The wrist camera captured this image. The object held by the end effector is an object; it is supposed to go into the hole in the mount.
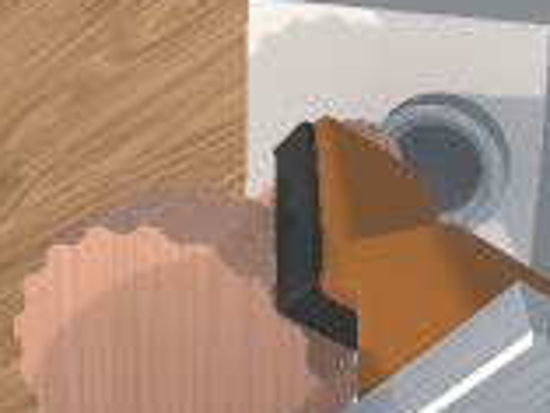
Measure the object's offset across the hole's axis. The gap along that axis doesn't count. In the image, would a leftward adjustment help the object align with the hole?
No

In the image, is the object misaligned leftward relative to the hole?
Yes

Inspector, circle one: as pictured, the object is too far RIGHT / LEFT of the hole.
Left

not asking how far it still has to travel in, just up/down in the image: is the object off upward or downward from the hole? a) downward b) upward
b
